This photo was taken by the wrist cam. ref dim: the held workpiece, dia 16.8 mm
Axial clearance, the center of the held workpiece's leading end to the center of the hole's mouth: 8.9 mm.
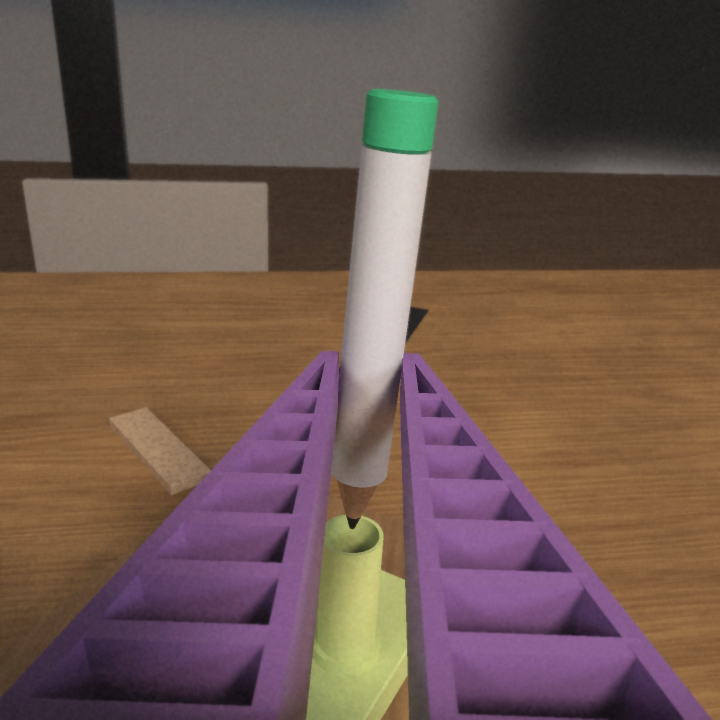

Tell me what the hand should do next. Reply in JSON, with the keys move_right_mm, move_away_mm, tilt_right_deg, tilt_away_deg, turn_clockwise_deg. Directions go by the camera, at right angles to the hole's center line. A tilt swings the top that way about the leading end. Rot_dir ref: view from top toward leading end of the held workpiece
{"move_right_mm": 0.1, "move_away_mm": 7.6, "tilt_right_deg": -3, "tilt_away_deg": -1, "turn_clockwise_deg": 0}

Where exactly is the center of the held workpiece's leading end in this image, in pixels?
(352, 527)

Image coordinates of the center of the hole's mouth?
(352, 534)

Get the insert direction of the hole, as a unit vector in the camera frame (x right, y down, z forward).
[-0.05, 0.90, 0.43]

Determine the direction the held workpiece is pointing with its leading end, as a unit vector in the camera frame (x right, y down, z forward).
[-0.10, 0.90, 0.42]

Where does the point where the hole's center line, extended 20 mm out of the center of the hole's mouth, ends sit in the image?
(355, 483)

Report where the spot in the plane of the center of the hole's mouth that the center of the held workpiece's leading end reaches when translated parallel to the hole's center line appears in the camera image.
(350, 550)
